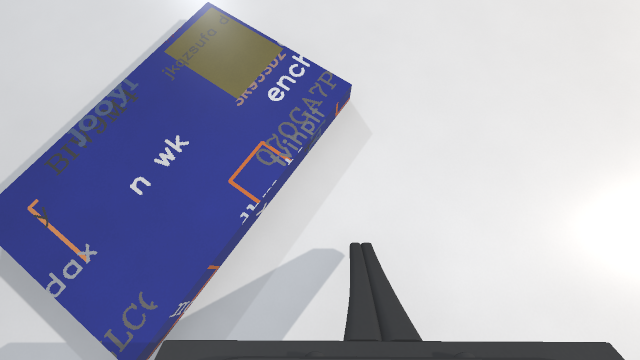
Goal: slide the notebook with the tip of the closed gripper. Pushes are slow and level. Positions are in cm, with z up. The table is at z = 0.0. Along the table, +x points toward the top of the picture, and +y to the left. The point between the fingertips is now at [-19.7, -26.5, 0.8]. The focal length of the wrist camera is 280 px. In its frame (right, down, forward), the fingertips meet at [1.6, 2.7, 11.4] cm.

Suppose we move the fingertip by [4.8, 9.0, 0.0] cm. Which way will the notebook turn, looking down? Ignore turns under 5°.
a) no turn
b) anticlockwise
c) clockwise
a
